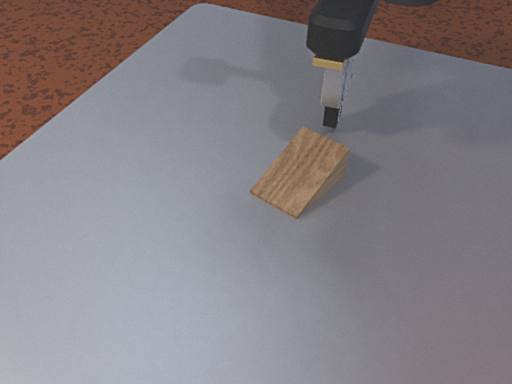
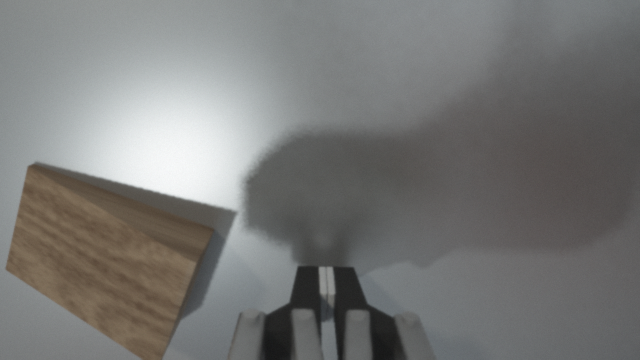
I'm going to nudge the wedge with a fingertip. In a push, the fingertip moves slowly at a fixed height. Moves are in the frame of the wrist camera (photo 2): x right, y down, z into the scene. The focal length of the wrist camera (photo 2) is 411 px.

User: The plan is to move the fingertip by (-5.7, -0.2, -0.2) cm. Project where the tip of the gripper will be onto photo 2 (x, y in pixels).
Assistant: (169, 275)

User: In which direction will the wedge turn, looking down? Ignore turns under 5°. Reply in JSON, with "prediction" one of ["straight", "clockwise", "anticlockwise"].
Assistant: {"prediction": "straight"}

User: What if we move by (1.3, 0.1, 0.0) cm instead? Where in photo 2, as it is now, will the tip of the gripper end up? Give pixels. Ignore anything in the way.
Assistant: (359, 283)

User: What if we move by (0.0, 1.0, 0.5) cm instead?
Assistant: (325, 303)

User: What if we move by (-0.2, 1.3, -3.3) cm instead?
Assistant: (318, 354)
